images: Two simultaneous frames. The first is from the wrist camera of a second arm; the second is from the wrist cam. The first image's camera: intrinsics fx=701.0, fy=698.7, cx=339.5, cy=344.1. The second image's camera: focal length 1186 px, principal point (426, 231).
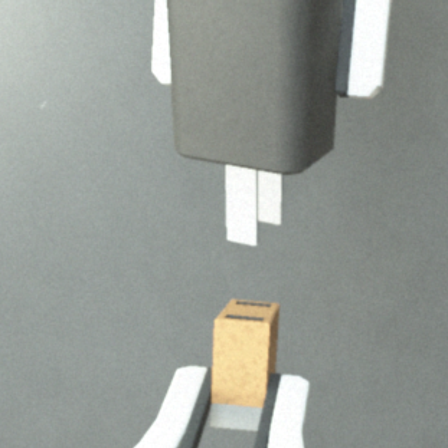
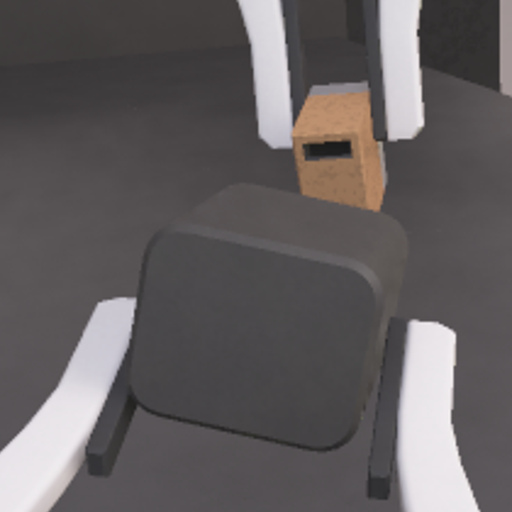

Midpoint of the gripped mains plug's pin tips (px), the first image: (256, 232)
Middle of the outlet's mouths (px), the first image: (249, 310)
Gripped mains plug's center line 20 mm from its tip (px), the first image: (256, 138)
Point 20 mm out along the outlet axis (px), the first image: (254, 217)
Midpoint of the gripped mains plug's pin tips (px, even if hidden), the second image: (321, 252)
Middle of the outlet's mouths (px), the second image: (332, 186)
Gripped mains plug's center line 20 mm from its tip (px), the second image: (297, 282)
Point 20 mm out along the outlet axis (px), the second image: (314, 241)
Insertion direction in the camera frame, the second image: [0.06, -0.44, 0.90]
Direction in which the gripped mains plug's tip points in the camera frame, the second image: [0.08, -0.19, 0.98]
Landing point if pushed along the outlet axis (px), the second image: (335, 206)
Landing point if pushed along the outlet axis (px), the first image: (251, 306)
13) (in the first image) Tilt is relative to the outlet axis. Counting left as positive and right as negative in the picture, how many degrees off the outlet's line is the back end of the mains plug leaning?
3°
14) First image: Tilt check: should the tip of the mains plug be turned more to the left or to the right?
left
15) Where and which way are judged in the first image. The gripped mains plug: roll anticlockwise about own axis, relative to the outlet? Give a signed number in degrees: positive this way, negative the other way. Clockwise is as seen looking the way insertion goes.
-16
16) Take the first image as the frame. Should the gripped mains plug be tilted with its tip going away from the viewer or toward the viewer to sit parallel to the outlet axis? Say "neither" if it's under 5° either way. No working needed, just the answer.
Toward
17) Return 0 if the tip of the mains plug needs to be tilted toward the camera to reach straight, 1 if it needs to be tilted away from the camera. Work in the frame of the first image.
0
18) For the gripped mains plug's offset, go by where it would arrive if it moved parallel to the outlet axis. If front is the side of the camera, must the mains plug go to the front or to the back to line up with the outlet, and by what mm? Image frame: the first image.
To the front, 3.5 mm.
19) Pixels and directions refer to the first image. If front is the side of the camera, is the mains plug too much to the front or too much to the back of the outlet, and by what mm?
Too much to the back, 3.5 mm.
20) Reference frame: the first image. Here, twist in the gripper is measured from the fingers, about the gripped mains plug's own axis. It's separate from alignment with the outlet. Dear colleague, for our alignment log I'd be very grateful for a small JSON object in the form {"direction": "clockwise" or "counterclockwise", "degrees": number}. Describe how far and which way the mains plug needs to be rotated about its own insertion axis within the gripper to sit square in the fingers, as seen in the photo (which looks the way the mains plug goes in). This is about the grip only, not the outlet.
{"direction": "counterclockwise", "degrees": 7}
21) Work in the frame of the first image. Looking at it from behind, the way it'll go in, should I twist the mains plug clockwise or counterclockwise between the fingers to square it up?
counterclockwise
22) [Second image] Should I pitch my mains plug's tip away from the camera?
No.
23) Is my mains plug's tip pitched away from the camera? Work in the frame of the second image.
Yes.
